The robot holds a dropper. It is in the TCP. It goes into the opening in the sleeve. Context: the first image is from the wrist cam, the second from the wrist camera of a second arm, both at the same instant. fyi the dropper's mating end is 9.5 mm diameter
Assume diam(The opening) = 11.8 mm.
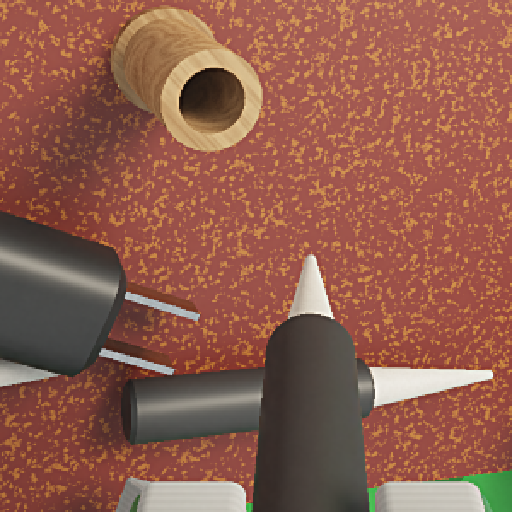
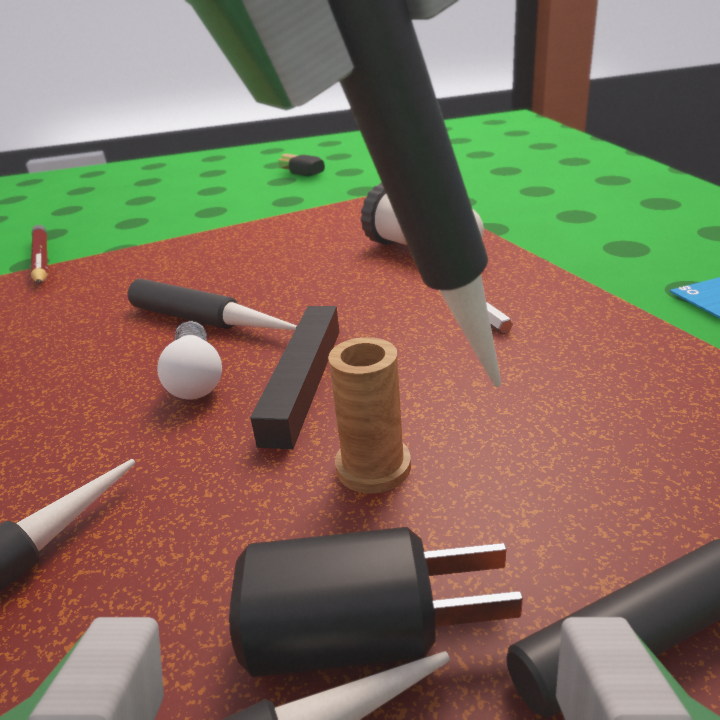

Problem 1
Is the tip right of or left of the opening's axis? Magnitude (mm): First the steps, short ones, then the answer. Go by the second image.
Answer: Tip at (497, 383), opening at (362, 354)
Gap along the axis ≈ 0.5 mm
Pushed straight in, it lands at (497, 385)
Its miss has a component of 133.2 px right
Scale that way ≈ 4.06 px/mm
Offset = 133.2 / 4.06 = 32.8 mm
Final answer: right, 32.8 mm
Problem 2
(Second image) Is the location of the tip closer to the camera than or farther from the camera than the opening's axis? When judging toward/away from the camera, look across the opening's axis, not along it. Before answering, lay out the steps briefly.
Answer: The second image: tip at (497, 383), opening at (362, 354)
The first image: tip at (310, 259), opening at (212, 100)
Let g be the gap along the axis, d the offset away from the second image's camera, and s the offset to the right in the second image
s ≈ 32.8 mm
In the second image it looks -9.8 mm out along the axis: 0.86 g + 0.51 d - 0.06 s = -9.8
In the first image it looks 10.3 mm across the axis (down is positive): -0.99 d - 0.16 s = 10.3
Solving: g = 0.2 mm, d = -15.7 mm
Final answer: closer
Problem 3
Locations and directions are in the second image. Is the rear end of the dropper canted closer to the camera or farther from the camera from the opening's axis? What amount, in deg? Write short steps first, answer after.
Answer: If it were straight, the dropper would be seen about 56° from end-on
It's seen about 44° from end-on
Its rear end leans 56 - 44 = 12° closer to the camera, so its tip points farther from the camera
Final answer: closer, 12°
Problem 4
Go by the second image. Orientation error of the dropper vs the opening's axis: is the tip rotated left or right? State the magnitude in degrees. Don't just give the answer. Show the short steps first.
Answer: Tip at (497, 383)
50 mm back along its center line: (431, 205)
If it were straight, that would be at (506, 167)
The difference has a component of 78.8 px left
At about 5.42 px/mm, that's 78.8 / 5.42 = 14.5 mm
Its rear end leans asin(14.5 / 50) = 17° that way, so its tip points right
Final answer: right, 17°
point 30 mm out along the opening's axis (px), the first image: (267, 148)
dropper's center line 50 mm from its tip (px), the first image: (310, 408)
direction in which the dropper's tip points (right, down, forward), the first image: [0.00, -0.22, 0.98]
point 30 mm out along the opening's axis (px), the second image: (352, 246)
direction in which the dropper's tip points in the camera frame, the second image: [0.38, 0.68, 0.63]
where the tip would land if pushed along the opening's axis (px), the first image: (309, 258)
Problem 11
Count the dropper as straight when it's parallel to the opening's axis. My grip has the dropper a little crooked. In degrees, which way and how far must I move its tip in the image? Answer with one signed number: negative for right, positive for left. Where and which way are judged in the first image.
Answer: 21°
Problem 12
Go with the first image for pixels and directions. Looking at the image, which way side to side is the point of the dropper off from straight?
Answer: Right
